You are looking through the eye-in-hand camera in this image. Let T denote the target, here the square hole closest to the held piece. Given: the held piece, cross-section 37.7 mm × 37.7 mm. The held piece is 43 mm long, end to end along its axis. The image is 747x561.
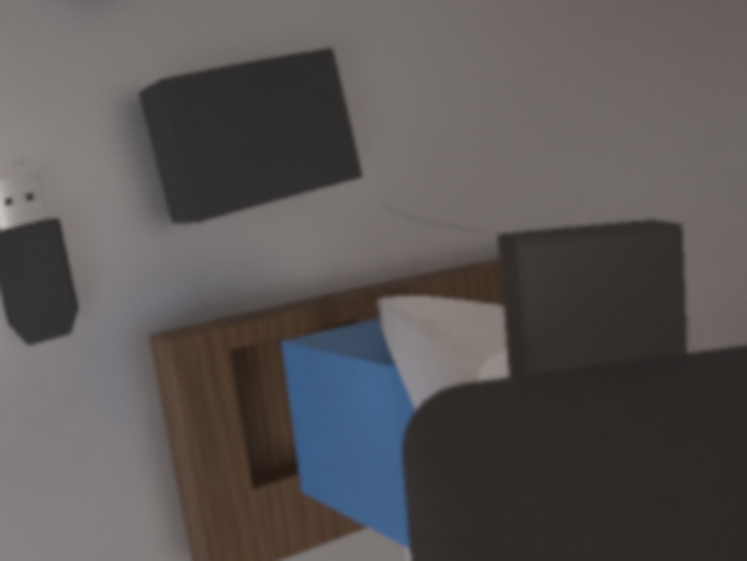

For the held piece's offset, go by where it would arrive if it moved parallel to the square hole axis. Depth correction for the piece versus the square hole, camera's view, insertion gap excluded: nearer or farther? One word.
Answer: nearer
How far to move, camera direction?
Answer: 1 mm toward the camera.
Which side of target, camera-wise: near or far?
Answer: Far.
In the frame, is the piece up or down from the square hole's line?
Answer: It's up from the line in the frame.
